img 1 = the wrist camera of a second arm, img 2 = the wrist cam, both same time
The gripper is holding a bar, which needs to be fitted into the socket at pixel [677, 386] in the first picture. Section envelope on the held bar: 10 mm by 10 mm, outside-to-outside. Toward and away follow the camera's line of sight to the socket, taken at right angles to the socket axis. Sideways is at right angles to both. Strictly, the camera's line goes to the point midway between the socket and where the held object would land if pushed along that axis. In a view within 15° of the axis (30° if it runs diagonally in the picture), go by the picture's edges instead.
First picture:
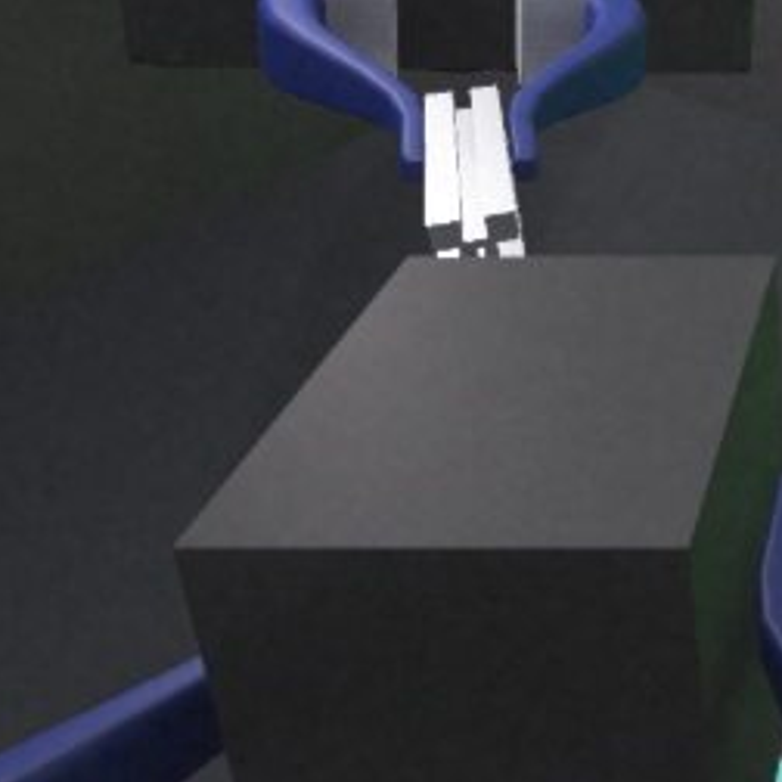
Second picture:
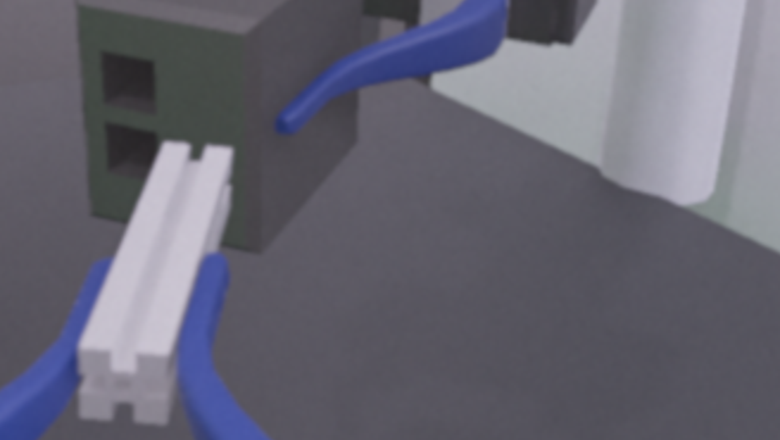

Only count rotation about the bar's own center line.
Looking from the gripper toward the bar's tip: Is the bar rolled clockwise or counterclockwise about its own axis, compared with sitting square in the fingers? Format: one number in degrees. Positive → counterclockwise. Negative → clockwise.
-9

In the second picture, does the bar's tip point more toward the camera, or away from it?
Away

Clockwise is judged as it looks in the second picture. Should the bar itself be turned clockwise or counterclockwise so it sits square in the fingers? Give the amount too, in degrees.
9° counterclockwise

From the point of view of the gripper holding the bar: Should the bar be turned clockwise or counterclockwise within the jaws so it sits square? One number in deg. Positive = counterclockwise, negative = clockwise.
9
